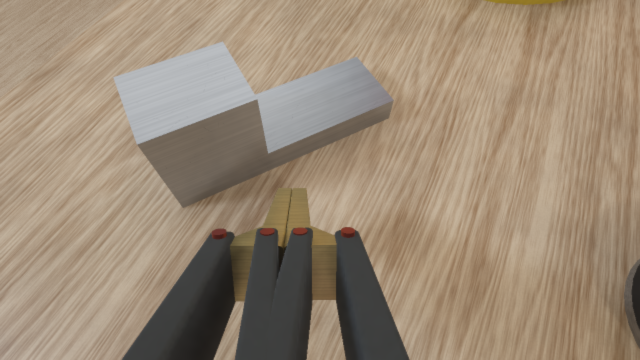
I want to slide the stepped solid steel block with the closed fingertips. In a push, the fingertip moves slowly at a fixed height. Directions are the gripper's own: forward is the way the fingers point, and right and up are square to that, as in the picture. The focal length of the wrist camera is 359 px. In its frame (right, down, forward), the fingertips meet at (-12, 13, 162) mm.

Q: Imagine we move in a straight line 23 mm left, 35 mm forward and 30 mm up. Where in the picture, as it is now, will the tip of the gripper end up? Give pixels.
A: (250, 129)

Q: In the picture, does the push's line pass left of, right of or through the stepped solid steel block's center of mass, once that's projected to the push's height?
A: Through it

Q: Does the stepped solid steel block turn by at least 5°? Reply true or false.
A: false
